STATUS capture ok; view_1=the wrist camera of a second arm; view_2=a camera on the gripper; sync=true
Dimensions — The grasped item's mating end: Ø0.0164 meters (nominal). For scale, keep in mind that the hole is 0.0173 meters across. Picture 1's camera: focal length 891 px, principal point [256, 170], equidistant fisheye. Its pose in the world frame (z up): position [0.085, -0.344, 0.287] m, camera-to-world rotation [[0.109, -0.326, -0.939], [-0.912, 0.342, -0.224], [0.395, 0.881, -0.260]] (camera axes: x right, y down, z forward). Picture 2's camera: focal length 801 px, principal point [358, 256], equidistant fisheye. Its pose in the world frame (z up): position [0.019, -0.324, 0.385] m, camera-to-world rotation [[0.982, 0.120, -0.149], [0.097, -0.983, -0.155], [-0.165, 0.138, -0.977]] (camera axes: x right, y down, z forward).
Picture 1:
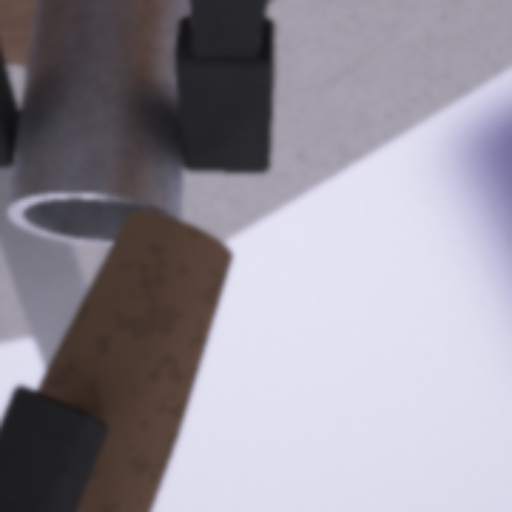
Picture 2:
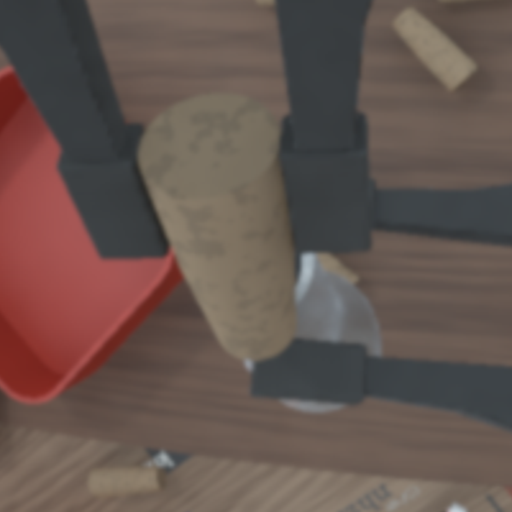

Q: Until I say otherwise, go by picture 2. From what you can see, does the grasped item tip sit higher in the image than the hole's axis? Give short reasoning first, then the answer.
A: Tip at [256, 324], hole at [251, 264]
Gap along the axis ≈ 2.3 mm
Pushed straight in, it lands at [259, 327]
Its miss has a component of 62.8 px down in the image
Scale that way ≈ 5.86 px/mm
Offset = 62.8 / 5.86 = 10.7 mm
So: No
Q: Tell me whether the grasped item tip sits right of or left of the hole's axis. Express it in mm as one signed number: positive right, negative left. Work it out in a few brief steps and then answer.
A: Tip at [256, 324], hole at [251, 264]
Gap along the axis ≈ 2.3 mm
Pushed straight in, it lands at [259, 327]
Its miss has a component of 9.7 px right
Scale that way ≈ 5.87 px/mm
Offset = 9.7 / 5.87 = 1.7 mm
So: 1.7
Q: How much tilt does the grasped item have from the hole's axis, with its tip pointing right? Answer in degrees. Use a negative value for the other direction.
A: -3
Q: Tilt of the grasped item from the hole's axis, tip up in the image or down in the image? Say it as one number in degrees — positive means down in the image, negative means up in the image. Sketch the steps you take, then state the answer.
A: Tip at [256, 324]
30 mm back along its center line: [225, 208]
If it were straight, that would be at [206, 276]
The difference has a component of 71.3 px up in the image
At about 7.44 px/mm, that's 71.3 / 7.44 = 9.6 mm
Its rear end leans asin(9.6 / 30) = 19° that way, so its tip points down in the image
So: 19
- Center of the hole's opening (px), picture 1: [94, 221]
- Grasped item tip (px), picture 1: [180, 237]
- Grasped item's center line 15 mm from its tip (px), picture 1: [130, 356]
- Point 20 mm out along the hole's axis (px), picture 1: [82, 388]
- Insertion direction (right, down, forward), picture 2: [0.09, 0.28, 0.95]
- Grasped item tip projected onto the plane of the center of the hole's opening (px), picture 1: [181, 218]
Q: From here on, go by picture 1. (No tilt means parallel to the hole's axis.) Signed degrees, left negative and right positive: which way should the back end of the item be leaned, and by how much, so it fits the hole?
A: +19°
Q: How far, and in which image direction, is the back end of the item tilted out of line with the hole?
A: 19° to the left
